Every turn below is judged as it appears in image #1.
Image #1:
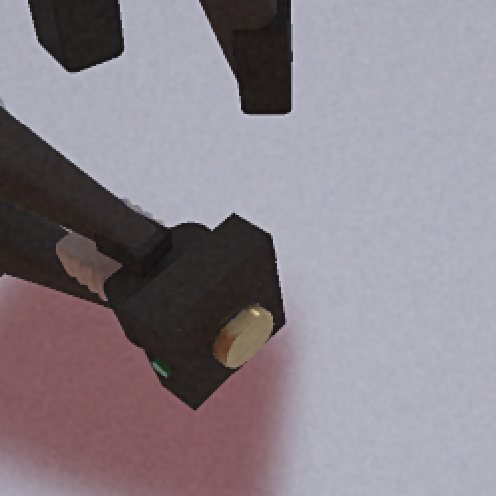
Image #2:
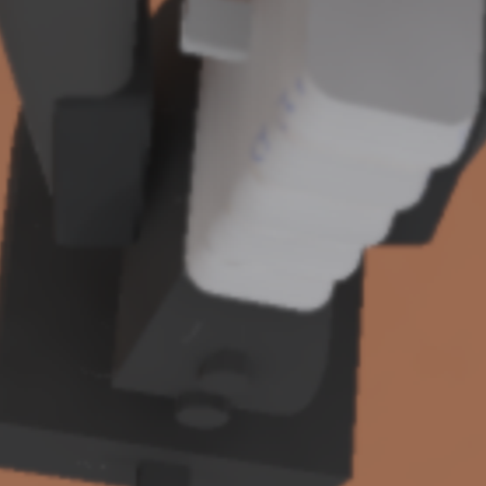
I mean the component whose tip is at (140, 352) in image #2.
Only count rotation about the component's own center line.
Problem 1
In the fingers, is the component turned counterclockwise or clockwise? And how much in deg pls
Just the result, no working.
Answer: counterclockwise, 5.5 deg

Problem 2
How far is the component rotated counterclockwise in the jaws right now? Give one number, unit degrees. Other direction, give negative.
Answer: 5.5
